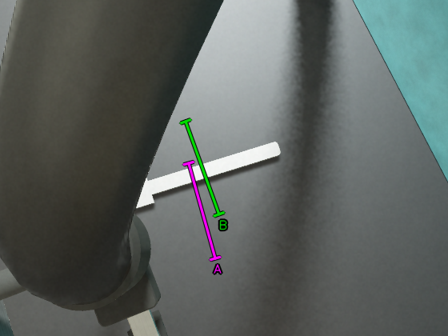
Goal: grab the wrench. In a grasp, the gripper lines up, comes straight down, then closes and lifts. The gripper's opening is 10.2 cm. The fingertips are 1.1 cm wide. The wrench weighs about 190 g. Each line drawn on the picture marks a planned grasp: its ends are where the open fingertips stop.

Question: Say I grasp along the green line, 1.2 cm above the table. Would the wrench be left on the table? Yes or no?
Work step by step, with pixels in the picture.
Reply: Open fingertips: (185, 121) and (219, 214)
Way in: clear.
Between the pads: nothing. They close 0.3 cm short of it.
Answer: Yes
